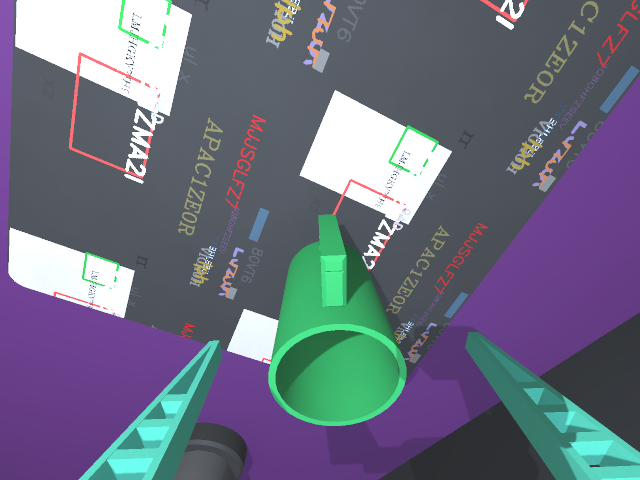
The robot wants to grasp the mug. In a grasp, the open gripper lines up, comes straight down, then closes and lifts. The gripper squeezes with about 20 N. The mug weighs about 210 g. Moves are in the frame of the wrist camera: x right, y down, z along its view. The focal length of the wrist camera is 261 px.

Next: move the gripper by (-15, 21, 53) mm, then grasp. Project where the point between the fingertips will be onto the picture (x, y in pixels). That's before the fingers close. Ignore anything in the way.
(312, 344)

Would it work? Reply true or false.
true

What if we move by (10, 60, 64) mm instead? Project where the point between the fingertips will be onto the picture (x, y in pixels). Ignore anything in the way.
(350, 395)

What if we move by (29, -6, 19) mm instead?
(399, 315)
